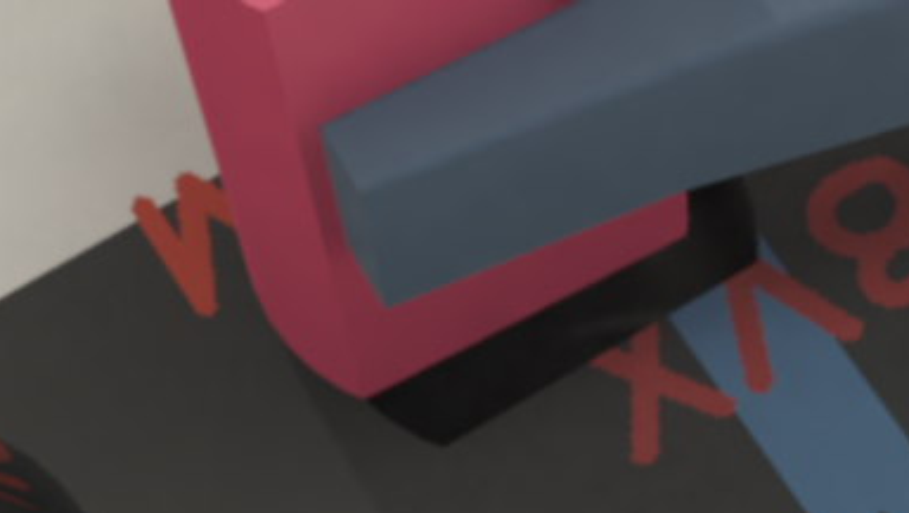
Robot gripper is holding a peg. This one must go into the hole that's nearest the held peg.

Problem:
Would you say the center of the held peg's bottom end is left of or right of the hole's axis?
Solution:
left
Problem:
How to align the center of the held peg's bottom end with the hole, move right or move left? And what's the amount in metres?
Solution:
0.0037 m right
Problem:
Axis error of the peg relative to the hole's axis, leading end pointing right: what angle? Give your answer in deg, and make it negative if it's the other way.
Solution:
-3
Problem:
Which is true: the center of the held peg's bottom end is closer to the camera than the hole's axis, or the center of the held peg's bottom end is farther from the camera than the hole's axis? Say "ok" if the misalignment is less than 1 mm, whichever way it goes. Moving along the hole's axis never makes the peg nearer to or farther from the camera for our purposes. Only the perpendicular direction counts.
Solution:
farther
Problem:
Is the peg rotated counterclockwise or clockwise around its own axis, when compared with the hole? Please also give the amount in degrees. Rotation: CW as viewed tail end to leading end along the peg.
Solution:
3° clockwise
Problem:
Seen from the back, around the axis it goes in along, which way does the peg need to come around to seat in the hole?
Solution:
Counterclockwise
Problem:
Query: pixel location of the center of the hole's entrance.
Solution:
[534, 256]
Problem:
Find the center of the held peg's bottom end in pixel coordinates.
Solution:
[466, 218]
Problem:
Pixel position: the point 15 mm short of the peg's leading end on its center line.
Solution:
[445, 105]
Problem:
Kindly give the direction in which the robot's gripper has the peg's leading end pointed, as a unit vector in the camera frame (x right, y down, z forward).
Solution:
[-0.02, 0.38, 0.92]
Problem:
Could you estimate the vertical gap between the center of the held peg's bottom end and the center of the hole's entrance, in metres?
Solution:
0.0023
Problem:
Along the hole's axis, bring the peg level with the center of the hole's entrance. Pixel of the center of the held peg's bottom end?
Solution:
[470, 234]
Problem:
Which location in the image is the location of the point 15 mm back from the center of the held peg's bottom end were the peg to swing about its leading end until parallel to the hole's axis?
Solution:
[433, 105]
